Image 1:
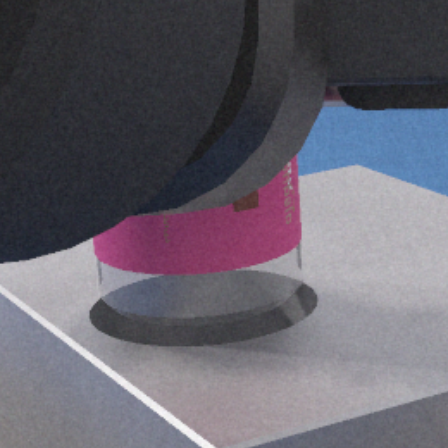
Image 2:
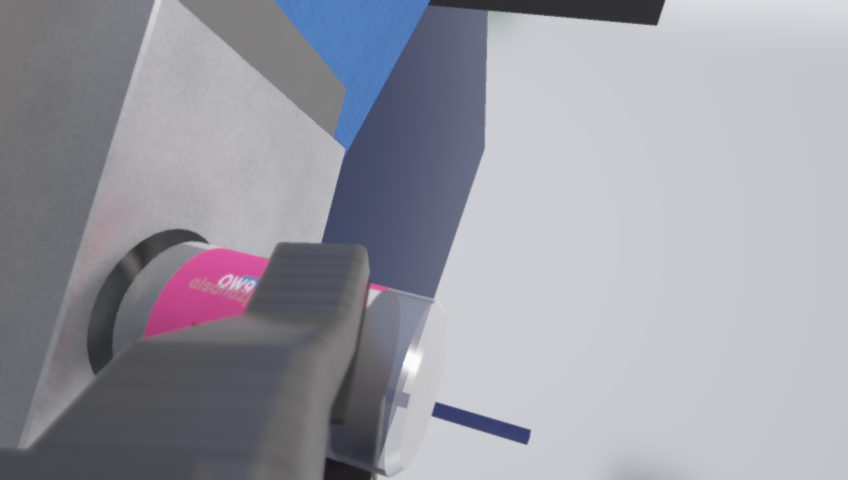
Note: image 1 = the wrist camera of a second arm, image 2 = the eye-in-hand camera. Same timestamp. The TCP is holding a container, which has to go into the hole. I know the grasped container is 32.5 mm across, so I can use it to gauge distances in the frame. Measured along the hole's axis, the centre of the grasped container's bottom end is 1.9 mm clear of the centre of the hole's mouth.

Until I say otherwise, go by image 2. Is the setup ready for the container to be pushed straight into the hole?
Yes. It's lined up and straight, so slide it straight in.
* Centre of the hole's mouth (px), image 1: (203, 305)
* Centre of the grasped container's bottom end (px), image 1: (201, 294)
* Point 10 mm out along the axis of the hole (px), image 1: (199, 244)
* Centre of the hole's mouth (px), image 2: (165, 311)
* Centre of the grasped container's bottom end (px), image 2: (171, 313)
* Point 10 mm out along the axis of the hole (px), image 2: (204, 322)
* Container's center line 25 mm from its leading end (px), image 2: (273, 343)
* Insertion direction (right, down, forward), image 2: [-0.95, -0.20, 0.24]
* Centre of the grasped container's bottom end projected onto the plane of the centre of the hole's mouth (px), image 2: (164, 311)
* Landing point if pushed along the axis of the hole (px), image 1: (202, 305)
